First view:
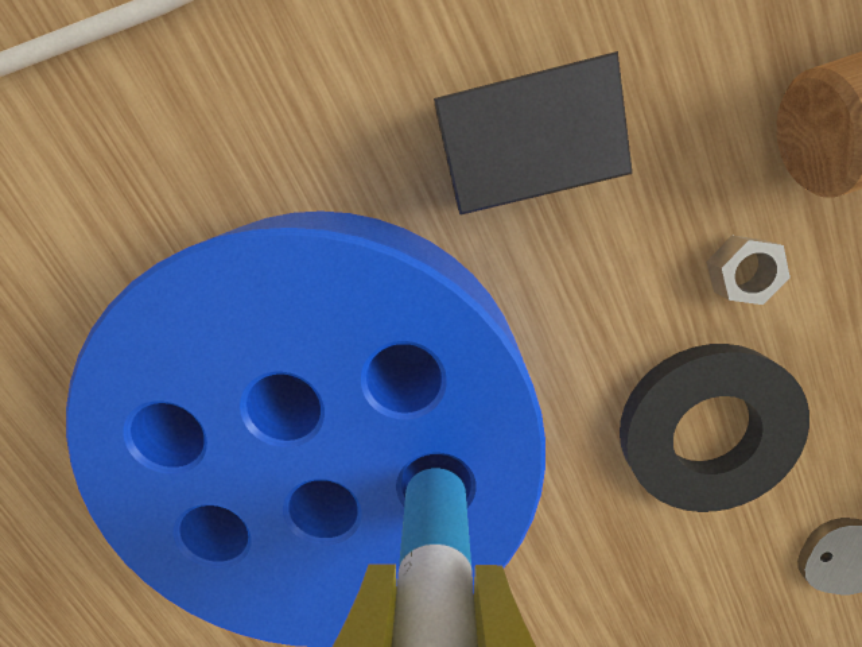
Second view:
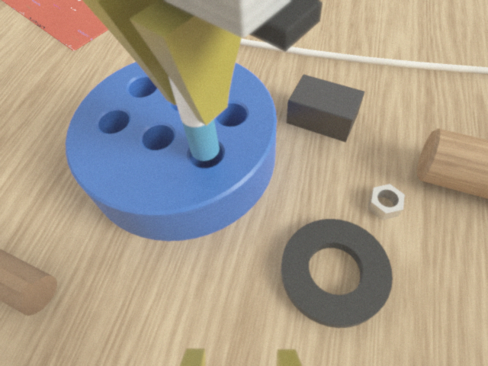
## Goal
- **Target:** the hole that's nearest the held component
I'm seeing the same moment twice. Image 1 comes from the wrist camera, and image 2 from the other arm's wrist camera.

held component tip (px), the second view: (205, 149)
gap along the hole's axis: 2 mm
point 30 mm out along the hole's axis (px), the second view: (195, 111)
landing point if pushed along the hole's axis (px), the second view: (205, 152)
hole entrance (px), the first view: (436, 487)
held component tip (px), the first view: (435, 493)
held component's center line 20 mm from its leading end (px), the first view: (435, 554)
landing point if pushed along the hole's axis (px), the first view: (435, 486)
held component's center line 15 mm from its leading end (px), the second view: (200, 130)

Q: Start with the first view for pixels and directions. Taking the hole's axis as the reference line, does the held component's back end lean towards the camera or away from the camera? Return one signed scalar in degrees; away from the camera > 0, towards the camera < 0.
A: 0

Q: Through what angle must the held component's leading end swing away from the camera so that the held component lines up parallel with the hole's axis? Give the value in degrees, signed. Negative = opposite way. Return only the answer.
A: 0
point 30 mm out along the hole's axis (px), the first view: (435, 584)
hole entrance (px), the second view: (205, 152)
